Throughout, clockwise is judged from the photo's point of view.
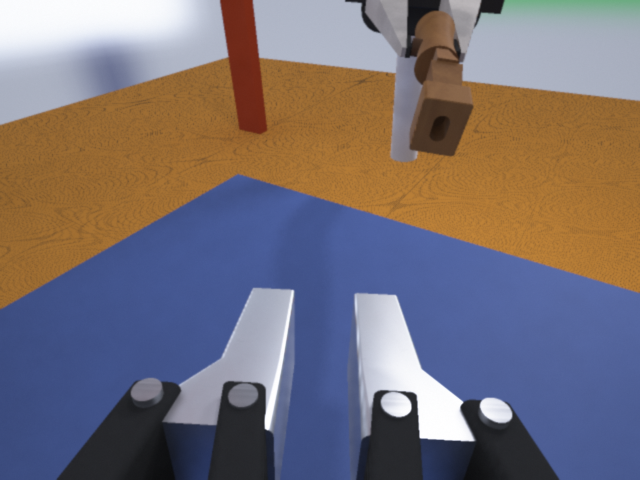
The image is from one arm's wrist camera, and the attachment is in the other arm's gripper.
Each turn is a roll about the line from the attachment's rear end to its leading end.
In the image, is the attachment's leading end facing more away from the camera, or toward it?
Toward

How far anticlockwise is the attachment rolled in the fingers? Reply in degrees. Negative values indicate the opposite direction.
-3

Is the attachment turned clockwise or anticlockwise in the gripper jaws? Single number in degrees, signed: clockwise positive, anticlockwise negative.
3
